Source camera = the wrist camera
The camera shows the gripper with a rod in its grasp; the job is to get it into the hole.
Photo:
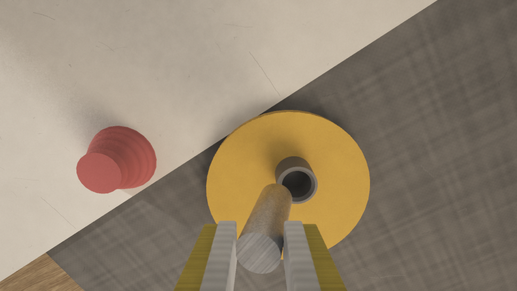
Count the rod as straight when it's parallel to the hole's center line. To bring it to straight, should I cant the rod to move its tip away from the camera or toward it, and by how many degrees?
Tip toward the camera, 5°
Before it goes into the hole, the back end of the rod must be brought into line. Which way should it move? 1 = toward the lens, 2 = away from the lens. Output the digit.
2
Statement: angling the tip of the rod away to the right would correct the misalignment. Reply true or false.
false
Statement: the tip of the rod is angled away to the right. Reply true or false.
true
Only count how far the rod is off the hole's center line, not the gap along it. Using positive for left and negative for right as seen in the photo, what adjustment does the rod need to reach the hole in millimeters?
-11.1 mm
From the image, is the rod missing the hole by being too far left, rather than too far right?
Yes
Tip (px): (276, 198)
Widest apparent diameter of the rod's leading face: 32 px
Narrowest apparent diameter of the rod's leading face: 29 px
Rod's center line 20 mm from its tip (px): (267, 222)
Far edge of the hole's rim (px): (299, 198)
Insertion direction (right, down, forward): [0.00, -0.29, 0.96]
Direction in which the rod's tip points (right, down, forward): [0.22, -0.24, 0.95]
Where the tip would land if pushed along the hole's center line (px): (274, 186)
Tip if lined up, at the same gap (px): (300, 197)
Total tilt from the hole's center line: 13 degrees
